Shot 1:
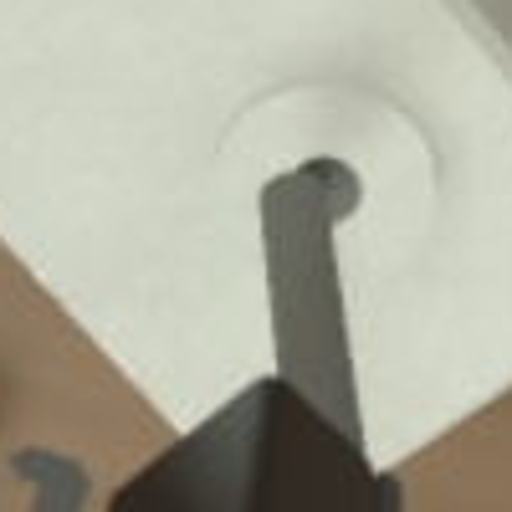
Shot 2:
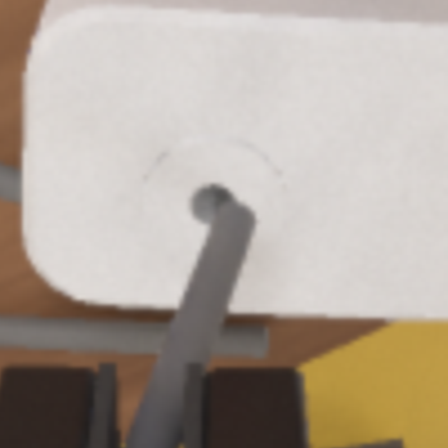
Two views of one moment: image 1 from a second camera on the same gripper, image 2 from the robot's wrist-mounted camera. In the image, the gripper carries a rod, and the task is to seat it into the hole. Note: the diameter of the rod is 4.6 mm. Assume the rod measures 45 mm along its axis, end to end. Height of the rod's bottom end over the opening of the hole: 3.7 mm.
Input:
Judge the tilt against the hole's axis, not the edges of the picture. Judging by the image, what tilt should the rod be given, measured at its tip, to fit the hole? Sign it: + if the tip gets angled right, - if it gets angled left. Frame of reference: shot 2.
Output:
-11°
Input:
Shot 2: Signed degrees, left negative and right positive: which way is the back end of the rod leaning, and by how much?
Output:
-11°
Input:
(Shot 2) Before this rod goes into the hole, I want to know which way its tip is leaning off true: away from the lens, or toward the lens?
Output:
Toward the lens
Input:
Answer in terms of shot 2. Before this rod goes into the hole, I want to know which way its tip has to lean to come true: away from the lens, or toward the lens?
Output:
Away from the lens
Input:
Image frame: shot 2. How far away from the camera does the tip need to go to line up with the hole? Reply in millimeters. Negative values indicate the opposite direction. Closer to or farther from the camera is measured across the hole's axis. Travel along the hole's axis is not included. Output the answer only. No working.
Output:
0.4
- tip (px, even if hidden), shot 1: (292, 195)
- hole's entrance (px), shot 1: (324, 190)
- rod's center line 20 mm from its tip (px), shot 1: (317, 389)
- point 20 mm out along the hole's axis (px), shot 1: (304, 346)
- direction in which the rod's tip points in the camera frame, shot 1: [-0.15, -0.39, 0.91]
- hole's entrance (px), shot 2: (213, 205)
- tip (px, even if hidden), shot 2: (236, 218)
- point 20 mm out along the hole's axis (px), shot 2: (212, 301)
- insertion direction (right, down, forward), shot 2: [0.00, -0.28, 0.96]
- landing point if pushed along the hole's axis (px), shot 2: (236, 202)
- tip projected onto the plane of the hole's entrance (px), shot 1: (296, 170)
